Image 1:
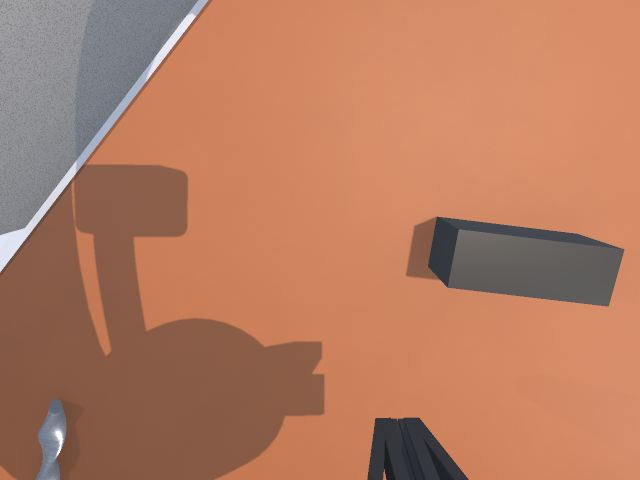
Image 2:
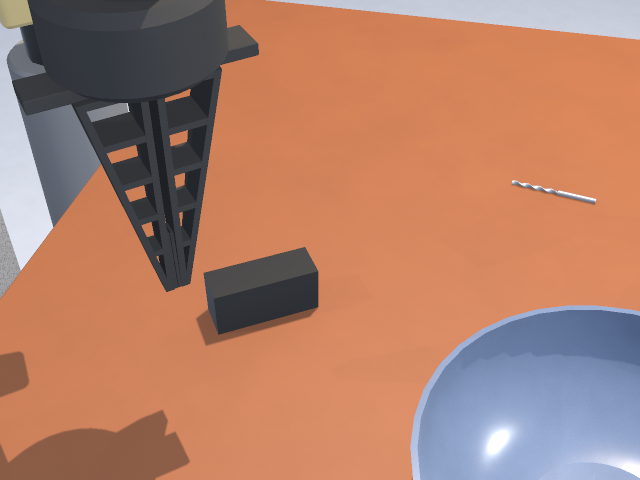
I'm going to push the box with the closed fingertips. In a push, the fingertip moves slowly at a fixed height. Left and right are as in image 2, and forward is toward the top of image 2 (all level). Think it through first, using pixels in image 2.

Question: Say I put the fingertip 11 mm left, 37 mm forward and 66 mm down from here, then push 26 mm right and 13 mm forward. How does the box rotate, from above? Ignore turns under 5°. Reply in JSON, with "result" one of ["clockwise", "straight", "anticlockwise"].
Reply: Center of mass: (262, 290)
Path: (177, 320) to (224, 304)
Looking along the push, its line passes 3 mm left of the center of mass.
That leaves almost no lever to turn it.
Answer: {"result": "straight"}
